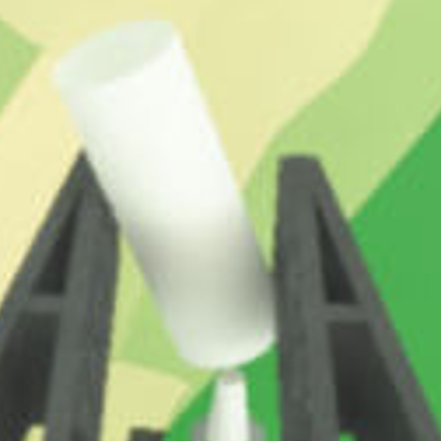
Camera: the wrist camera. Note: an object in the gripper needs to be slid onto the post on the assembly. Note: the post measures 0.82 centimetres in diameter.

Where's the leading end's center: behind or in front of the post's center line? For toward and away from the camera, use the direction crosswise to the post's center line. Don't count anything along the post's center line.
Behind
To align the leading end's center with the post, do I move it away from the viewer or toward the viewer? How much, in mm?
Toward, 2.0 mm
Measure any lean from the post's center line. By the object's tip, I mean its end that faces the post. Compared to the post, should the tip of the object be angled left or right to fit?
Left.
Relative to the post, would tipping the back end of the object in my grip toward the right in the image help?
Yes
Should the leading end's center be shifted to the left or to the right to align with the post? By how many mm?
Right, 0.1 mm
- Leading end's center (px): (231, 331)
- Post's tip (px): (230, 376)
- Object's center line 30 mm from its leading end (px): (118, 64)
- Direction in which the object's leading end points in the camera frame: [0.31, 0.85, 0.43]
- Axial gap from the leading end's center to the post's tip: 4.1 mm
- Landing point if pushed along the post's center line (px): (230, 363)
